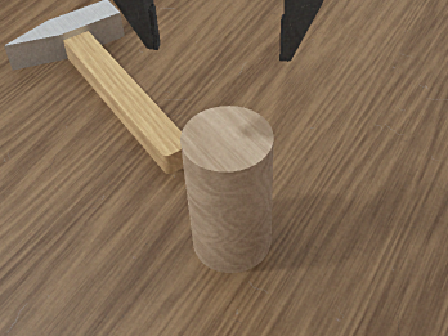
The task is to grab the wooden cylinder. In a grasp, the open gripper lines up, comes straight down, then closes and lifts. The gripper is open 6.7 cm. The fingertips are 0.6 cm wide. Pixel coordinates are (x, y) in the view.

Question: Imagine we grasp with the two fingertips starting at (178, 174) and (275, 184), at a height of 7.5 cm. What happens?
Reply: It's held firmly, and lifts cleanly.
